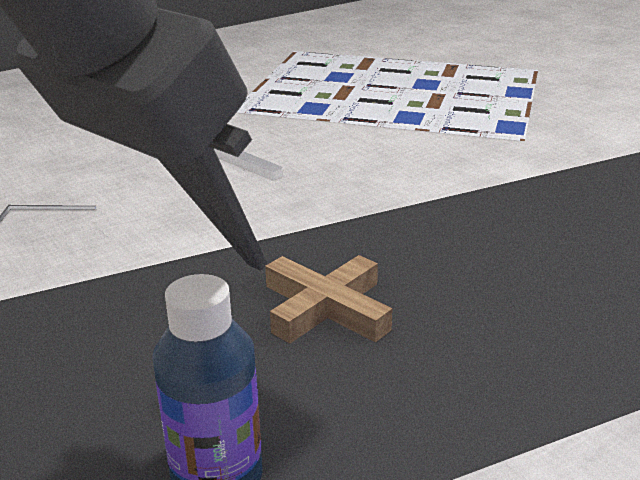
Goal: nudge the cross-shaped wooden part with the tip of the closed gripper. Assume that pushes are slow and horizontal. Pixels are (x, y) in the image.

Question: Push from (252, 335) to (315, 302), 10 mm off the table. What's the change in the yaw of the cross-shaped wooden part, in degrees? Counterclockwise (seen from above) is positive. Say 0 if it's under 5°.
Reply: 0
